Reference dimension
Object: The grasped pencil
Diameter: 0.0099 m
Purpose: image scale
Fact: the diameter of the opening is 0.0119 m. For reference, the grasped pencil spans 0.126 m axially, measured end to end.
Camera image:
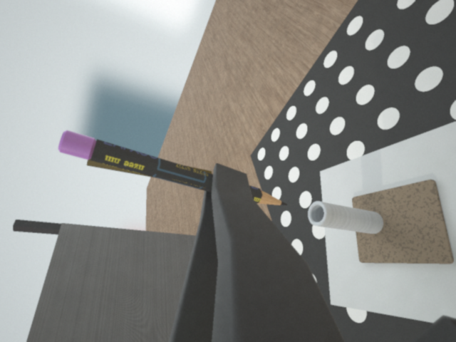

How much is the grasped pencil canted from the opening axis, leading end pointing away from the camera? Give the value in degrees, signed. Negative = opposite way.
+3

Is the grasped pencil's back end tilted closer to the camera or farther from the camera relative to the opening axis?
Closer

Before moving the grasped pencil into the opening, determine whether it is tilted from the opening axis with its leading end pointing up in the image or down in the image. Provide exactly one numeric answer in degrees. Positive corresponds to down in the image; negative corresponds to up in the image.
+5

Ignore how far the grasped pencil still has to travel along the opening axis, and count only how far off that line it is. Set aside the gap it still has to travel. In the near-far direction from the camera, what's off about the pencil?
It's too near the camera.

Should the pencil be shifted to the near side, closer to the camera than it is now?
No
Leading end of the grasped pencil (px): (286, 204)
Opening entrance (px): (316, 213)
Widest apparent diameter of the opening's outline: 18 px
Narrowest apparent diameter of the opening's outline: 13 px
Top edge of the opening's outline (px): (317, 204)
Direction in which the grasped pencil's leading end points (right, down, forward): [0.85, 0.27, 0.45]
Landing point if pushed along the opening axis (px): (319, 210)
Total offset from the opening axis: 3 mm
